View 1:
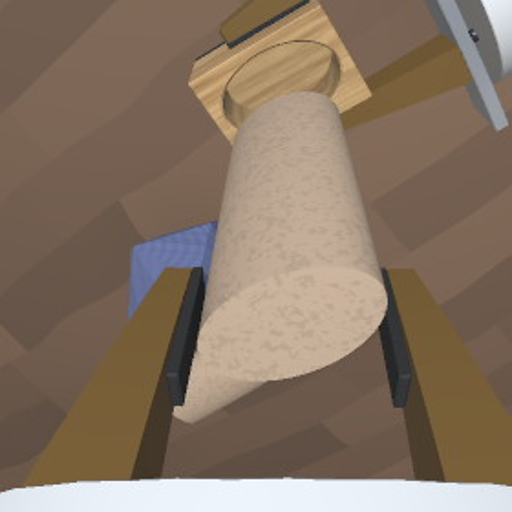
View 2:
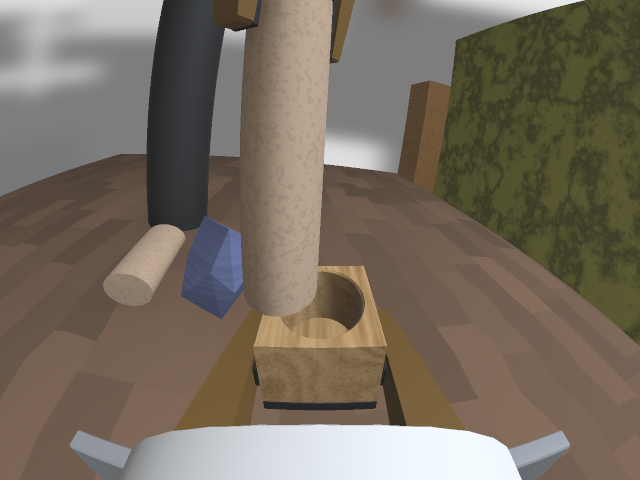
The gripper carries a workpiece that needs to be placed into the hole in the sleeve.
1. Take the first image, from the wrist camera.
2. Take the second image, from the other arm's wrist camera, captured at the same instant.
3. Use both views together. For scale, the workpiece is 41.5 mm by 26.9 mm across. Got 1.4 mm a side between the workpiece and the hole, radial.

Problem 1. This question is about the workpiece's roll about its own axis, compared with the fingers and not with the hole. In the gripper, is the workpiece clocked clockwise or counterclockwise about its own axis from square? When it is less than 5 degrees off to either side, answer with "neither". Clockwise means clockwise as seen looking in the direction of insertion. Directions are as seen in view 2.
counterclockwise
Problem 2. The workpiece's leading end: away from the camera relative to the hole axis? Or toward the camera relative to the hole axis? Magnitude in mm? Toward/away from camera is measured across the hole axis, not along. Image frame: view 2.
8.1 mm away
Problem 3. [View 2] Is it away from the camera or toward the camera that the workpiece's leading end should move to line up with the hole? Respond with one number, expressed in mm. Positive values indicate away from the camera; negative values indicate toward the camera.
-8.1
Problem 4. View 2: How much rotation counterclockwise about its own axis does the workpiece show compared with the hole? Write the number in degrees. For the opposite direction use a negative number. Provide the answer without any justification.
1
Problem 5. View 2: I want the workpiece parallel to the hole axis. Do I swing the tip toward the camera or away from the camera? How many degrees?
1 degree away
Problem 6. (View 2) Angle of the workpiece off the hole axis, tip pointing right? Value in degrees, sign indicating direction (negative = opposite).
-3
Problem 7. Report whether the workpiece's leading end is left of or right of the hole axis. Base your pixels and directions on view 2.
left
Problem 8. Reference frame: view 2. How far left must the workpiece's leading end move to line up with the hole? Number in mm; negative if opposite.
-14.0
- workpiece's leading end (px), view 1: [285, 133]
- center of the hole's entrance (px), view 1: [281, 90]
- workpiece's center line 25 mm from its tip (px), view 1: [286, 164]
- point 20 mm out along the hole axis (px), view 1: [284, 112]
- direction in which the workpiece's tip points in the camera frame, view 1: [-0.01, -0.41, 0.91]
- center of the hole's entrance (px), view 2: [320, 297]
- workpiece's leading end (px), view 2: [280, 285]
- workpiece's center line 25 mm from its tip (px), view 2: [281, 220]
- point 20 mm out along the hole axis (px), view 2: [320, 244]
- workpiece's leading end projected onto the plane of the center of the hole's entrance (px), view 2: [280, 287]
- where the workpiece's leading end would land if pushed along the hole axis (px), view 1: [285, 132]
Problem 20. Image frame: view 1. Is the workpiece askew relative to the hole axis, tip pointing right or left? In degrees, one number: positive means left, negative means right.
-2
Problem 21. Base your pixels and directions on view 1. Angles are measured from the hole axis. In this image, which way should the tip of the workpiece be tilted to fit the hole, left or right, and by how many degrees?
Left, 2 degrees
